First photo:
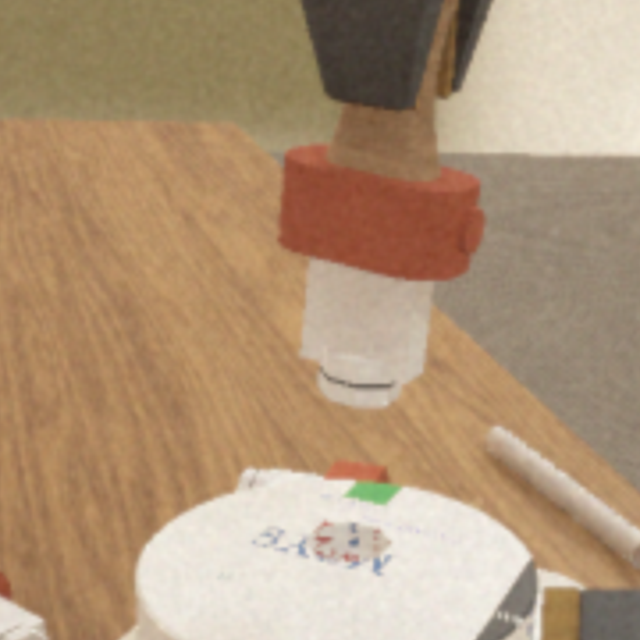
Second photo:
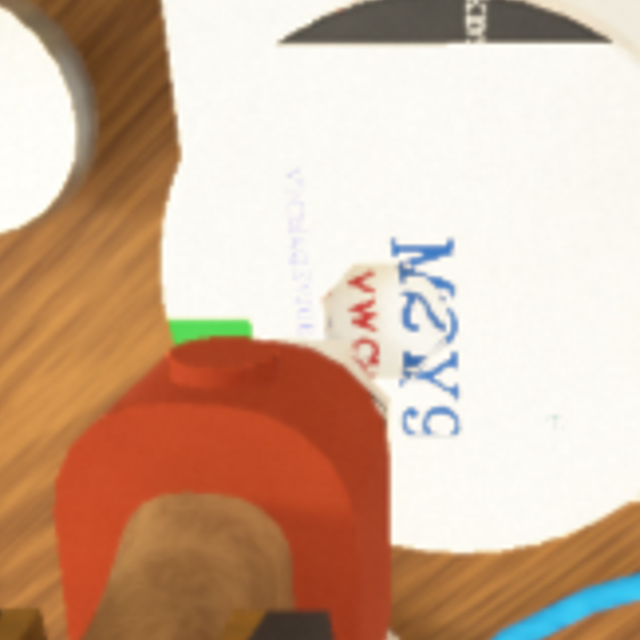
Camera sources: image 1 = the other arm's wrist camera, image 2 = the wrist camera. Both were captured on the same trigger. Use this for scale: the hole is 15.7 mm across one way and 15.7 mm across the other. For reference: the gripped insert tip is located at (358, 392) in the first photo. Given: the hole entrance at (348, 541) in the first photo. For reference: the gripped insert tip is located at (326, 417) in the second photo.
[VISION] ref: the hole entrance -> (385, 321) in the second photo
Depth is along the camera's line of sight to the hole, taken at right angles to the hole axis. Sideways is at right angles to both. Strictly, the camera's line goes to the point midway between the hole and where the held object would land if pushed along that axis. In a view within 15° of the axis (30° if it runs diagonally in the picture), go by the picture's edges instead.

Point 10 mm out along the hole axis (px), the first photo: (350, 495)
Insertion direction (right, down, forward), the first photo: [-0.09, 0.92, 0.39]
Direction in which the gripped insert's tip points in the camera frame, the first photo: [-0.15, 0.92, 0.37]
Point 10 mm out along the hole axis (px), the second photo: (374, 349)
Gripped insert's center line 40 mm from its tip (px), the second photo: (219, 599)
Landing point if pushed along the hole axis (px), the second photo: (367, 322)
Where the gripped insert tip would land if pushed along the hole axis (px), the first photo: (352, 536)
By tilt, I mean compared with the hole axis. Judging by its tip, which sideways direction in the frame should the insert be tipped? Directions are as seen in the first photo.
Right
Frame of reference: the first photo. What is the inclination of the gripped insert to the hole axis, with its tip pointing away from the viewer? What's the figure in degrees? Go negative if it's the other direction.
0
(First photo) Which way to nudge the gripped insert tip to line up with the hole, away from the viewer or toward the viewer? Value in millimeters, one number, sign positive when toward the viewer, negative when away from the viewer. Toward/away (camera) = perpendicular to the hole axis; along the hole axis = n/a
2.1
